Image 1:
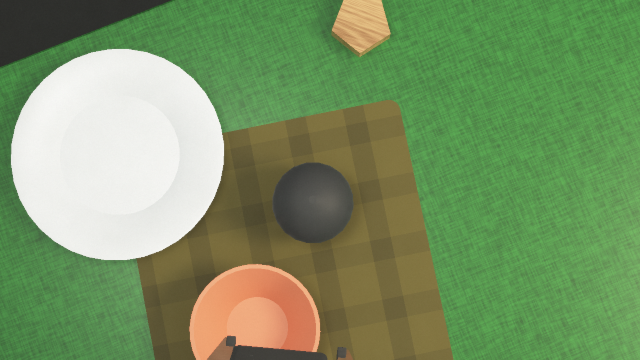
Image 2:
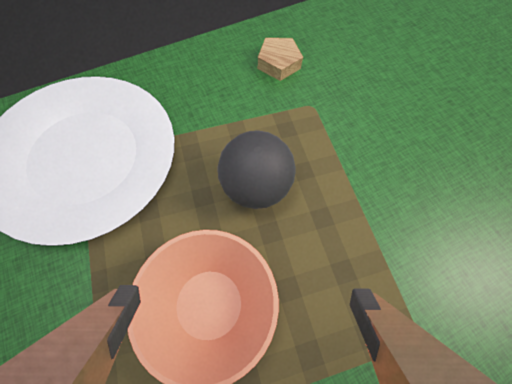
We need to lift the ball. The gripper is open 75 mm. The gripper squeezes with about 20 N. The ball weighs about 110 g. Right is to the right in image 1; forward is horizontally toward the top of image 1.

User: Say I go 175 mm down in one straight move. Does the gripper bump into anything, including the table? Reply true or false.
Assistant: true
